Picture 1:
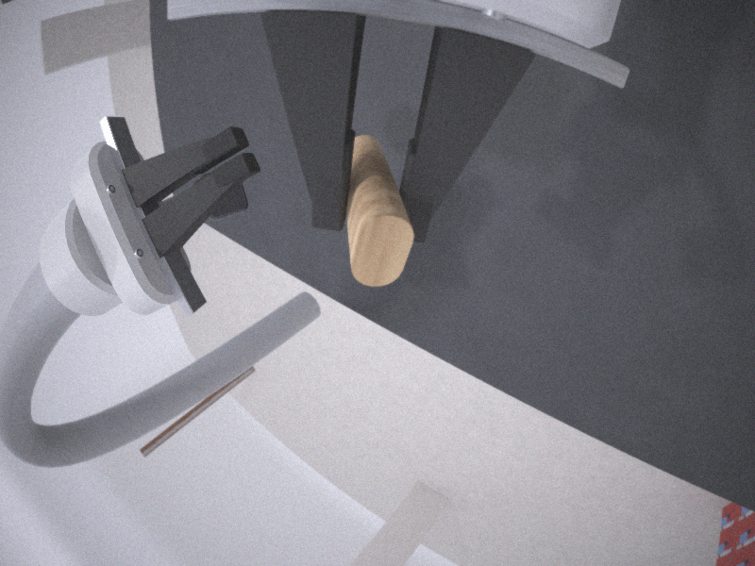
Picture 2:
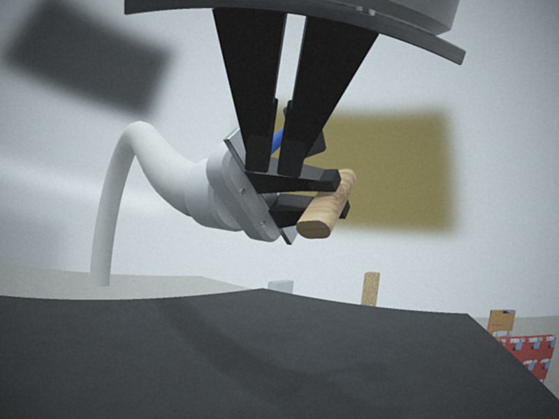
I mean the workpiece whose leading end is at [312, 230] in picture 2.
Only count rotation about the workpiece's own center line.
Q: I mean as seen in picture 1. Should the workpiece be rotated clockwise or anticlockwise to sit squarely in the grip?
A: Anticlockwise
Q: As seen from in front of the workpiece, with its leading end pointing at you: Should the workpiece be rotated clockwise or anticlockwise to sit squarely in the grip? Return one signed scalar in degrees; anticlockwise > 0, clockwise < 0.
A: -6
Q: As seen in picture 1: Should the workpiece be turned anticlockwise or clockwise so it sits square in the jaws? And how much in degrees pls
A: 6° anticlockwise
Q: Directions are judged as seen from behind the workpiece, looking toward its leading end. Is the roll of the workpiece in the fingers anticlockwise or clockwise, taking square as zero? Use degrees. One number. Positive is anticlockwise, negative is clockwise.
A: -6
